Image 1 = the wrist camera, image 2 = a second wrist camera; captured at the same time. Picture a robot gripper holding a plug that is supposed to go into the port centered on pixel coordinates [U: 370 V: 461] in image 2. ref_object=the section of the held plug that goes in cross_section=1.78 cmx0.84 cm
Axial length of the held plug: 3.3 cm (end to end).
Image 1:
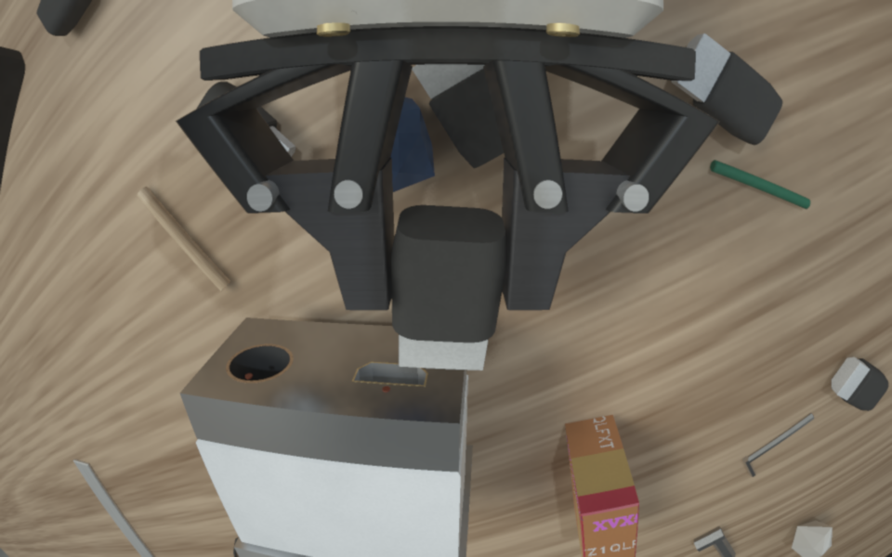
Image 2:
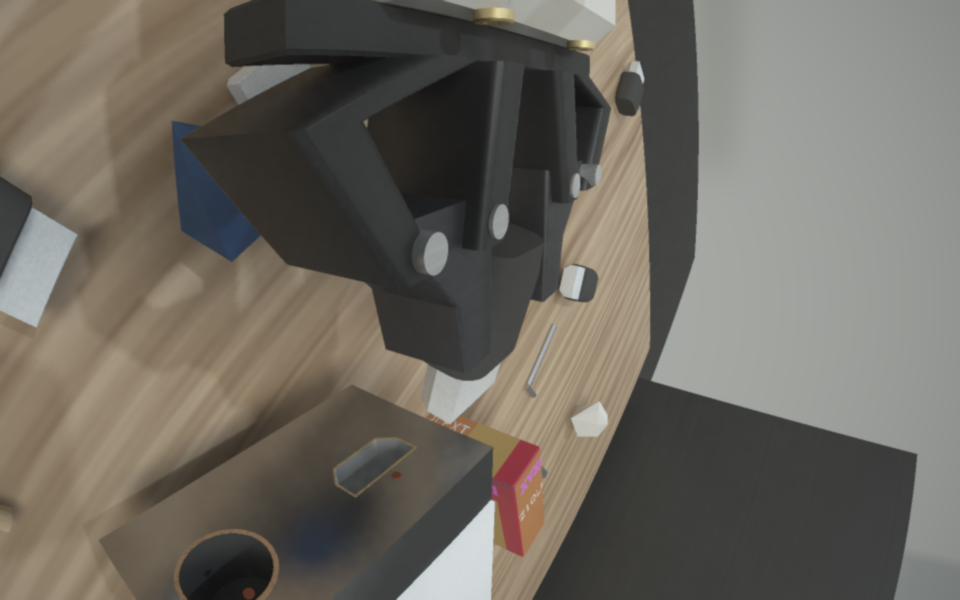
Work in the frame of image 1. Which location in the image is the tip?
[441, 355]

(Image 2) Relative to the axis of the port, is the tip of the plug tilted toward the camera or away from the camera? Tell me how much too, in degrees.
away, 5.5°

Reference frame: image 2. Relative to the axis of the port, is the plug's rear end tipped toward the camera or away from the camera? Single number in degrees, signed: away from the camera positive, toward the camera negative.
-5.5

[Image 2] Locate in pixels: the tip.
[455, 393]

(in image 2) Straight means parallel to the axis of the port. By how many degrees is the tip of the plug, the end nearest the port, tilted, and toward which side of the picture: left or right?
12.6° to the left

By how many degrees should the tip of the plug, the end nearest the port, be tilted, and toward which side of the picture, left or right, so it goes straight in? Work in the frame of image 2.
12.6° to the right

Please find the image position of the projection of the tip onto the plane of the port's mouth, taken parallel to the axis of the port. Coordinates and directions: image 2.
[456, 447]

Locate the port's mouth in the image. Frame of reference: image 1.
[391, 373]

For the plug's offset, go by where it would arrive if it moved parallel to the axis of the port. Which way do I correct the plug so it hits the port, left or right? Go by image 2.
left

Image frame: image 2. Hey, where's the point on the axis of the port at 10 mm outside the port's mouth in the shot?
[364, 424]

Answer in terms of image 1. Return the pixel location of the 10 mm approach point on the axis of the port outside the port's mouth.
[389, 340]

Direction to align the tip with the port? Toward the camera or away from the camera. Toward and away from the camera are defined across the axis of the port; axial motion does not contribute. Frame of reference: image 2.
toward

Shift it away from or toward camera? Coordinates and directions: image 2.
Toward

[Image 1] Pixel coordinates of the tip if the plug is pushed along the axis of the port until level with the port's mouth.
[441, 405]

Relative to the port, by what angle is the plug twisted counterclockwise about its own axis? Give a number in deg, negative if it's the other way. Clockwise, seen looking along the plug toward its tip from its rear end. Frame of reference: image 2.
4.7

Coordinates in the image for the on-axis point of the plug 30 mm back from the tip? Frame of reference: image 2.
[493, 254]

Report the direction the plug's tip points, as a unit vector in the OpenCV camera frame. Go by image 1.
[-0.06, 0.80, 0.60]

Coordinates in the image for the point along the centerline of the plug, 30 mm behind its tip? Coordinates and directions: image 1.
[450, 239]
